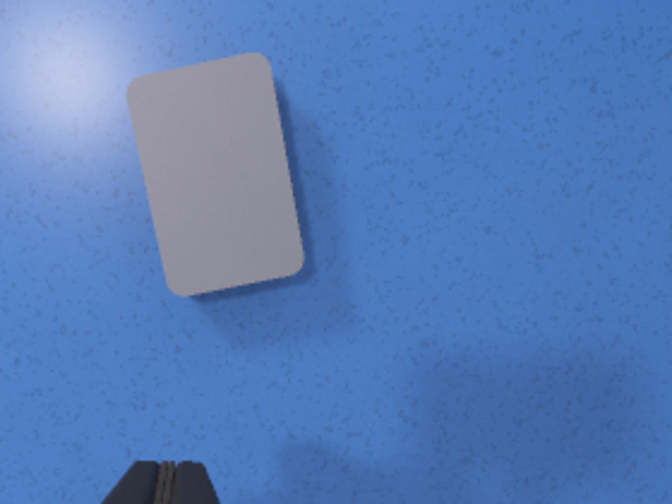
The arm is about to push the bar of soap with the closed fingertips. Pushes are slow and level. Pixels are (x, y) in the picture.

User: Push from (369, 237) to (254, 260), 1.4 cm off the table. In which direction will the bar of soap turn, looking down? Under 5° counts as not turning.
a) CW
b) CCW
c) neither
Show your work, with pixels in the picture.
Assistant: In the picture, it goes mostly left.
The center of mass is at (216, 179).
The push's line passes below the center of mass.
Pushing left, below the center of mass, turns it clockwise.
Answer: a
